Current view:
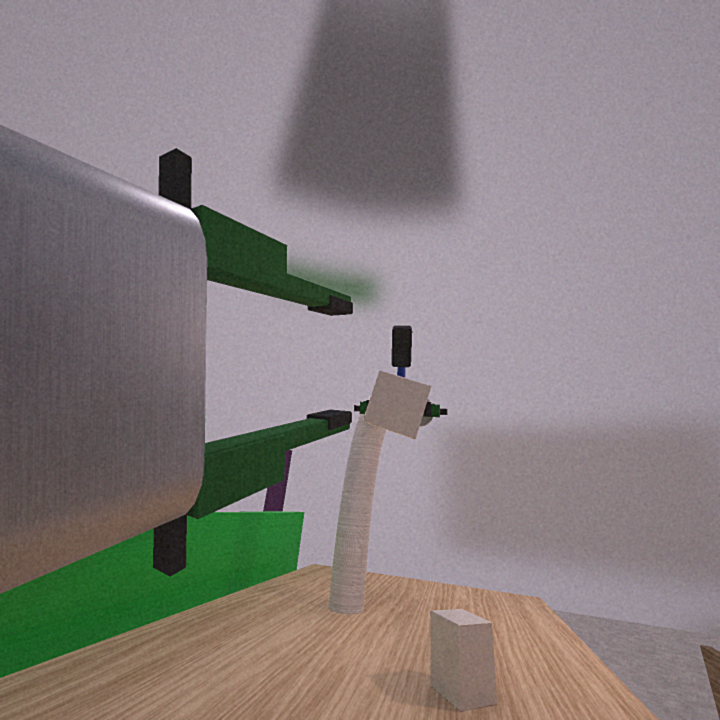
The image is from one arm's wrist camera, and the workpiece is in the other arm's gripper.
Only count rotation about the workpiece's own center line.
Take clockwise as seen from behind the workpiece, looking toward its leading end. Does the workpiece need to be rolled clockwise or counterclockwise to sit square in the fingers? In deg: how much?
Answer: Clockwise, 16°

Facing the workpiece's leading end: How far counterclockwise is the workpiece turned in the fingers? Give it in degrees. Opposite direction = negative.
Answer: -16
